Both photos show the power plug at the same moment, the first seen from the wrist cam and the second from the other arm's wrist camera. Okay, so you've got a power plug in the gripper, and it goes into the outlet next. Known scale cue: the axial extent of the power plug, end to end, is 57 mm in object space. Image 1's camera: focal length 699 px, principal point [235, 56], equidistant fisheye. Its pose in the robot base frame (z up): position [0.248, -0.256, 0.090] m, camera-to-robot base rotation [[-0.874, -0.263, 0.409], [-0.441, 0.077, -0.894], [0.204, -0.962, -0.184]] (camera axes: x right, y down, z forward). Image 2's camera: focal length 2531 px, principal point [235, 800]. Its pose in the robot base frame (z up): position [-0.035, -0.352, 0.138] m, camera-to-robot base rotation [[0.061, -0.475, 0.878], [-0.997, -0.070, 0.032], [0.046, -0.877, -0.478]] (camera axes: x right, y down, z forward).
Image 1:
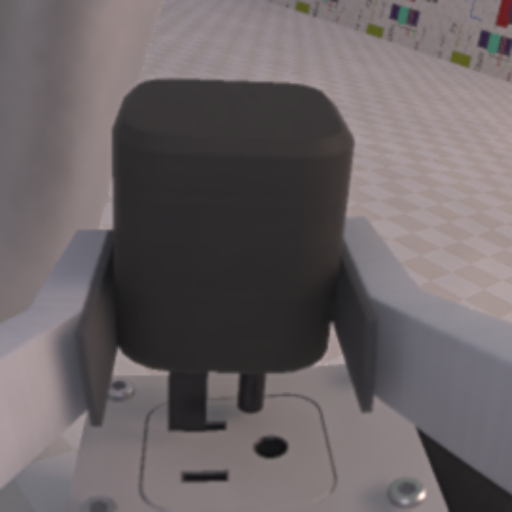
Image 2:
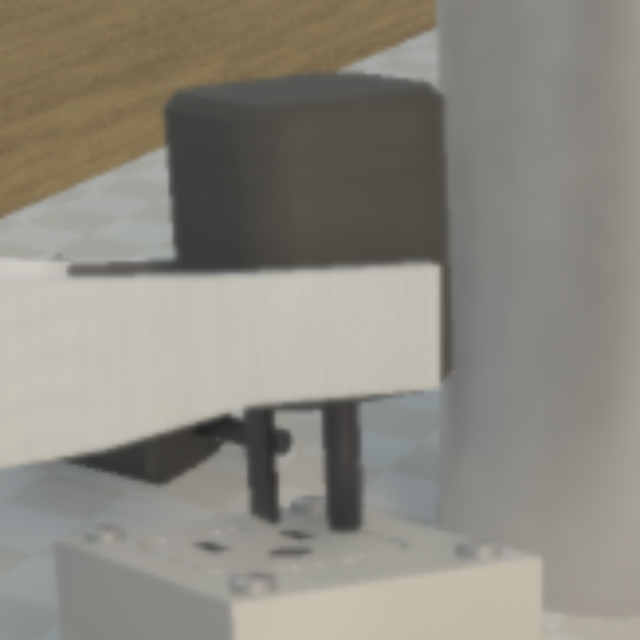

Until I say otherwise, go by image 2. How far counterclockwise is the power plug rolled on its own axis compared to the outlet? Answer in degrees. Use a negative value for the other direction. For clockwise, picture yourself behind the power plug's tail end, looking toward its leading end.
0
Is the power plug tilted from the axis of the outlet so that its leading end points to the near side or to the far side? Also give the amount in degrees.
Far side, 6 degrees
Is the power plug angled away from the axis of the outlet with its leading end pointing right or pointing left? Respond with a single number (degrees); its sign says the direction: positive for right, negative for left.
0
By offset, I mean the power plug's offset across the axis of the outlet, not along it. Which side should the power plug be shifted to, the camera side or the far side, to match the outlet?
The camera side, 6.8 mm.
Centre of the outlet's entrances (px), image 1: [235, 449]
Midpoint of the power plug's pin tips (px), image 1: [216, 406]
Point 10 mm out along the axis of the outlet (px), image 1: [233, 405]
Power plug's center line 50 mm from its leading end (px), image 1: [230, 148]
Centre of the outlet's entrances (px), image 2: [270, 546]
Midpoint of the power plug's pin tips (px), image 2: [324, 520]
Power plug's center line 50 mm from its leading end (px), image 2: [303, 140]
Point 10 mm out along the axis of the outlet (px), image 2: [266, 470]
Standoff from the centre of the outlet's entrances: 0.19 cm
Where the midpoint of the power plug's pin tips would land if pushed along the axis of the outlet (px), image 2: [325, 533]
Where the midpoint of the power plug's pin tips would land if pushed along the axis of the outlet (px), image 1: [217, 414]
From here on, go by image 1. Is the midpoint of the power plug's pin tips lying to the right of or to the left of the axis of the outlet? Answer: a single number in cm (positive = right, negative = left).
-0.28
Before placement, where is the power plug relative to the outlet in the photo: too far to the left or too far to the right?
It's too far to the left.
